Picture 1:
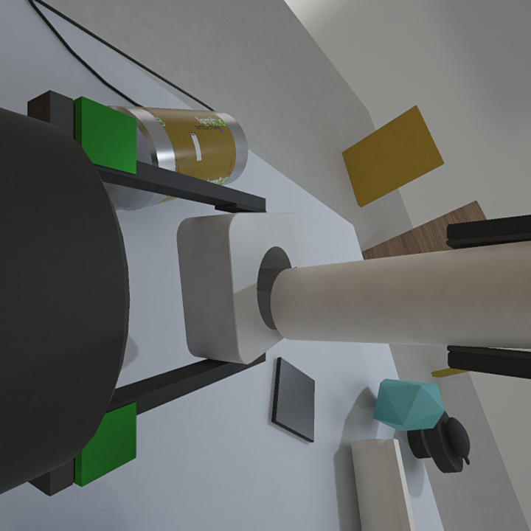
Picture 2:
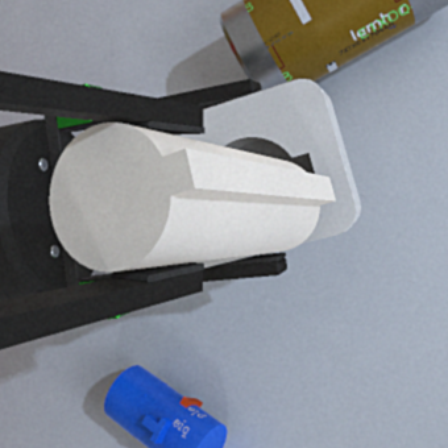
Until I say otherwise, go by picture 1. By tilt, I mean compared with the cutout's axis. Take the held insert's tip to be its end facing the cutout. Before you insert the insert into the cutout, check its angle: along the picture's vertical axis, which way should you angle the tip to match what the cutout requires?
Up

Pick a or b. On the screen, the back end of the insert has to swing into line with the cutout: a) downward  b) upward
a

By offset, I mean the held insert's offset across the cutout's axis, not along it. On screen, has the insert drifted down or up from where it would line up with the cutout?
Down

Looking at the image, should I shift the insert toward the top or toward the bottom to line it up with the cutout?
Shift it toward the top of the image.

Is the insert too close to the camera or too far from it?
Too far

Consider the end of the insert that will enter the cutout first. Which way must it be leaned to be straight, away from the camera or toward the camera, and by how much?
Toward the camera, 11°

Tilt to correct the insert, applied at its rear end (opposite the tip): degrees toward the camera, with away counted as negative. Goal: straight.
-11°
